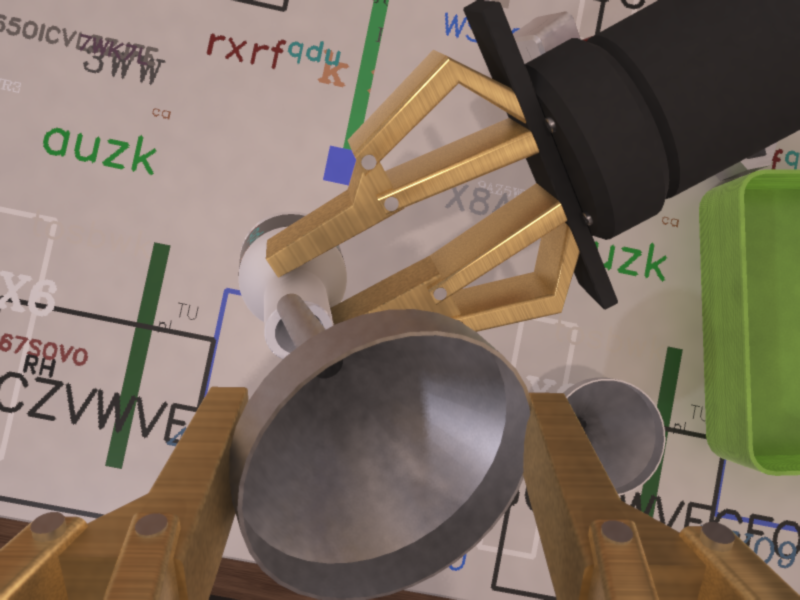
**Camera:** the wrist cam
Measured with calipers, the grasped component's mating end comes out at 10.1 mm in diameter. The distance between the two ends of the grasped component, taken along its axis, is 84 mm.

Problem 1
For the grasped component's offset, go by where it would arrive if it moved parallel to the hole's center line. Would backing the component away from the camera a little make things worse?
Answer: No

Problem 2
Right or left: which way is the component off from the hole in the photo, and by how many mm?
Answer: Left, 2 mm

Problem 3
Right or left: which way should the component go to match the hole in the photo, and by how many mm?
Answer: Right, 2 mm

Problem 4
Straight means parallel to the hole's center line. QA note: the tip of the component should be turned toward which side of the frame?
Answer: Right
